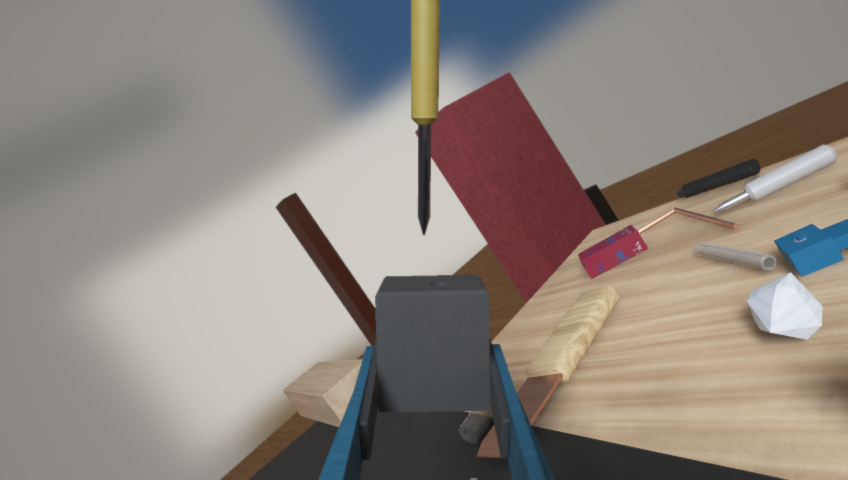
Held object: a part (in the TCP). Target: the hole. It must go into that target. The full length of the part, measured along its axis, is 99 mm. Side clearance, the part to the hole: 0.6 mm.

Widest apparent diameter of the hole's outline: 21 px
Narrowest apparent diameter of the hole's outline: 4 px
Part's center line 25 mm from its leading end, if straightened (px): [422, 161]
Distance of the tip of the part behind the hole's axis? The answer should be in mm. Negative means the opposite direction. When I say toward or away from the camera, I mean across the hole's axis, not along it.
43.0
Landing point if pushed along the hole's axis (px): [424, 259]
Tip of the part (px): [423, 235]
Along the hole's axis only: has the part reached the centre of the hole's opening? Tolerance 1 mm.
No
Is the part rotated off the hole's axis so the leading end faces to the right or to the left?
Left
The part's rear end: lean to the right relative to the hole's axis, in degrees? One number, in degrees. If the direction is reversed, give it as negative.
1.7
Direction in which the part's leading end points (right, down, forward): [-0.01, 0.97, 0.24]
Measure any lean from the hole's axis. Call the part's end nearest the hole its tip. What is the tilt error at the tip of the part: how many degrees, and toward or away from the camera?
7.7° away from the camera
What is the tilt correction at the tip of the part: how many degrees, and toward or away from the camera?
7.7° toward the camera
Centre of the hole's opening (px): [440, 283]
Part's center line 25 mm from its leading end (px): [424, 161]
